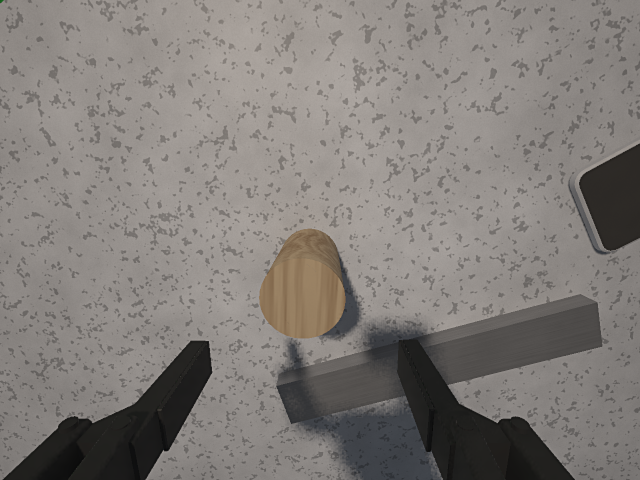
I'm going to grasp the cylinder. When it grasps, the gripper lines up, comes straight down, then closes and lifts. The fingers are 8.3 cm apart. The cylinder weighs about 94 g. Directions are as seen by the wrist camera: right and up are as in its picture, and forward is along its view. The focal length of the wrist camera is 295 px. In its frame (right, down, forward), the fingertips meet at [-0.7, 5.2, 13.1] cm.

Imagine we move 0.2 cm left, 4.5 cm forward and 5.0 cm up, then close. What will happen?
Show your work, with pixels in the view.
Open fingertips: [235, 244] and [374, 242]
Their height above the table: 6.7 cm
Way in: clear.
The fingers overlap it by 1.9 cm from their tips.
They meet a corner or a slope.
That's too steep for friction to hold.
Answer: It slips out as the fingers close.

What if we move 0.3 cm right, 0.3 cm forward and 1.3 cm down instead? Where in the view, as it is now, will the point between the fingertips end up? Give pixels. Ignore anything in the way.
[310, 382]

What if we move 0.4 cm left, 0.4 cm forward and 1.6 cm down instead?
[295, 388]

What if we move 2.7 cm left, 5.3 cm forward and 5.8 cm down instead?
[265, 415]

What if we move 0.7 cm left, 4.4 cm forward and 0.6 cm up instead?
[295, 317]

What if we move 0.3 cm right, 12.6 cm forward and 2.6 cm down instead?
[314, 329]

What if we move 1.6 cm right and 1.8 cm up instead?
[338, 315]

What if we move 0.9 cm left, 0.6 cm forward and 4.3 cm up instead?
[284, 259]

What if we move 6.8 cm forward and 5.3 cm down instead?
[309, 395]
